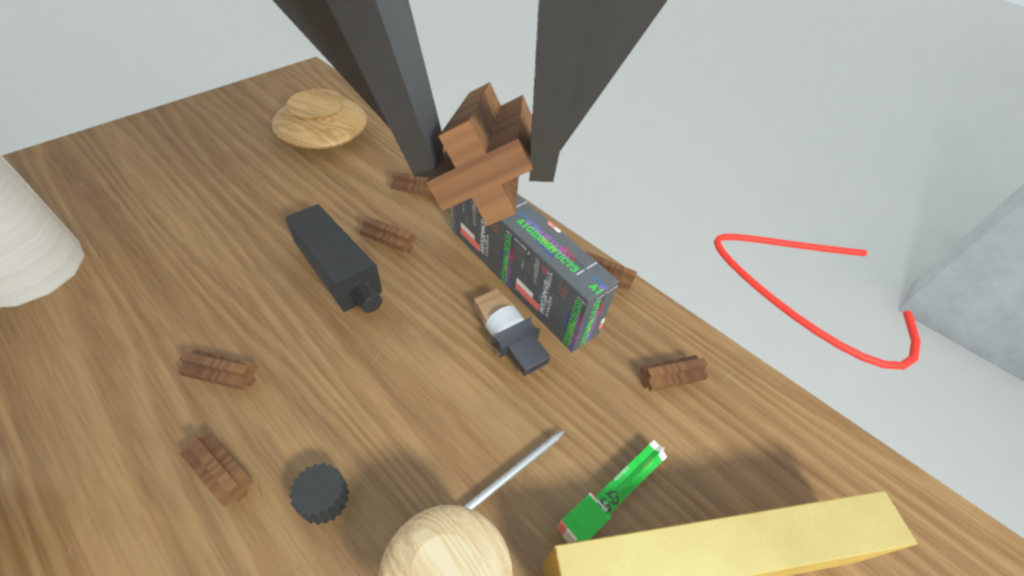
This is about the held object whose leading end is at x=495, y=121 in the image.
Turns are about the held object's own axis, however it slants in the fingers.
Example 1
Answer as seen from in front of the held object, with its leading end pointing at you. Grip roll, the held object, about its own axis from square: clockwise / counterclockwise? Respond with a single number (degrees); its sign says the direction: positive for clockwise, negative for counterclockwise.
27
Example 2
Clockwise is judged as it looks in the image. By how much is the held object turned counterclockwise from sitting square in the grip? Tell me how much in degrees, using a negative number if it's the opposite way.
27
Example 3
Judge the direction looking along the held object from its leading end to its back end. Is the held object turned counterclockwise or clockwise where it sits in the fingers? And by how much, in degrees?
27 deg clockwise
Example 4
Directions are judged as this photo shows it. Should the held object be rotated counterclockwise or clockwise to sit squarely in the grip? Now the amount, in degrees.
27 deg clockwise
